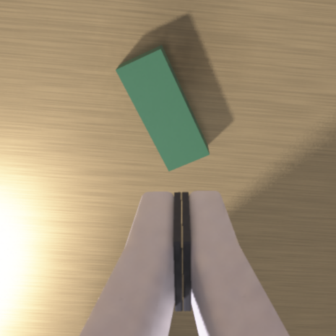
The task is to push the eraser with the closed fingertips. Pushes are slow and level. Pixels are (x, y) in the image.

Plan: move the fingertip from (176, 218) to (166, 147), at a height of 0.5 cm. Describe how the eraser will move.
It slides along with almost no turn.
